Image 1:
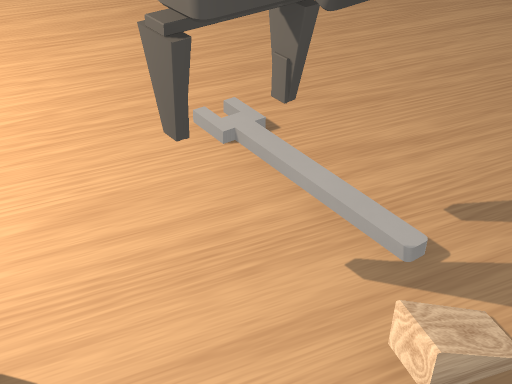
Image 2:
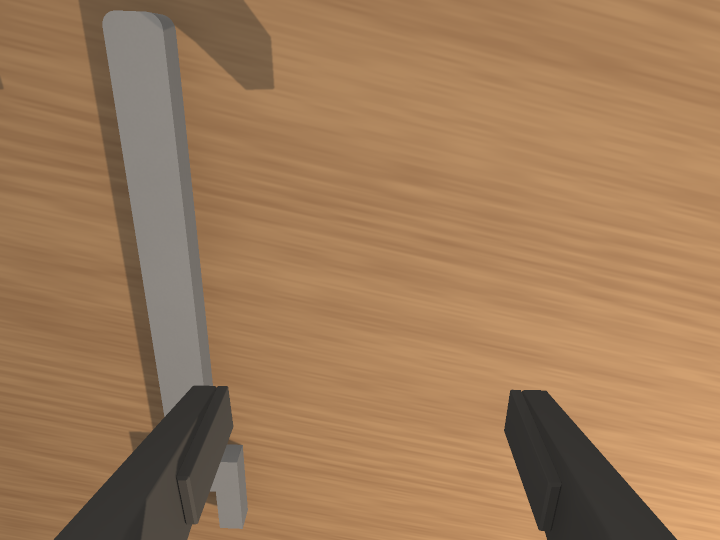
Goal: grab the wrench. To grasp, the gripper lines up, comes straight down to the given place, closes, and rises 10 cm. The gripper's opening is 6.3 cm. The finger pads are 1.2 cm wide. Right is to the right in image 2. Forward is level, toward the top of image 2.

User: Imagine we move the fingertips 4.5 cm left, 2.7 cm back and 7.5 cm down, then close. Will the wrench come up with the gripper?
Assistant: No
